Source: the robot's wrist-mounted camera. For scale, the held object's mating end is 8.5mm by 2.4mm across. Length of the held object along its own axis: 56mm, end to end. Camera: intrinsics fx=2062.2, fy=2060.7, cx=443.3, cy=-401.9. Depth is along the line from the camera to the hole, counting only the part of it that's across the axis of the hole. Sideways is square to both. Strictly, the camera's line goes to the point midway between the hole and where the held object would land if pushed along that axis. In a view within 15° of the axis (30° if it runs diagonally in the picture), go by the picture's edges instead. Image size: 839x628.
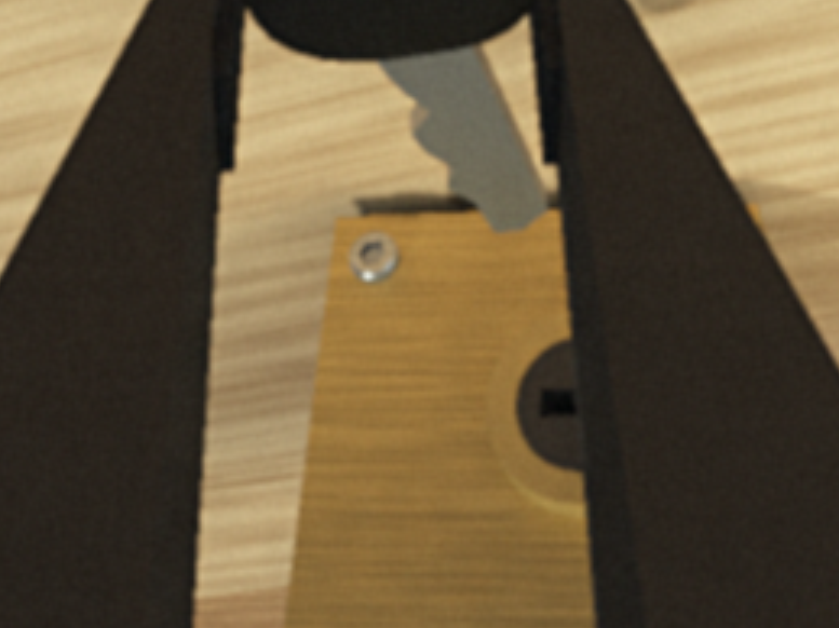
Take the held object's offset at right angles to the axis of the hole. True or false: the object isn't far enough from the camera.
False
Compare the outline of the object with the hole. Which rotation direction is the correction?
Clockwise
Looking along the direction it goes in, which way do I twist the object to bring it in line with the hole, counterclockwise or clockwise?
Twist it 6° clockwise.
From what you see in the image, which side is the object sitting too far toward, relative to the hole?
The right
